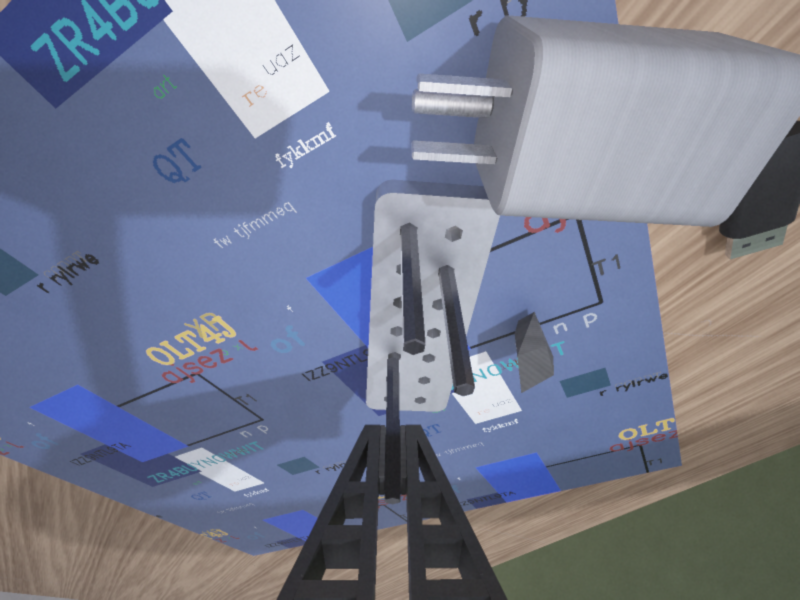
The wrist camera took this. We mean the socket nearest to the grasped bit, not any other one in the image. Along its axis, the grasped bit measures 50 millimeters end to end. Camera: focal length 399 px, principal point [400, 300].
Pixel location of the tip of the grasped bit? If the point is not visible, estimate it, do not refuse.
[393, 360]
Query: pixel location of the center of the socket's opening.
[394, 356]
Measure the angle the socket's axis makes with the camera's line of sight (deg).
50°
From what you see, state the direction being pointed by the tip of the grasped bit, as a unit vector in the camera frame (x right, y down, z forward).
[-0.01, -0.67, 0.75]
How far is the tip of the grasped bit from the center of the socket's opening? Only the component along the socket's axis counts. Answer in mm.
2 mm
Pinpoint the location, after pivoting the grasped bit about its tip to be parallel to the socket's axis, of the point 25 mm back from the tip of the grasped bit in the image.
[392, 420]
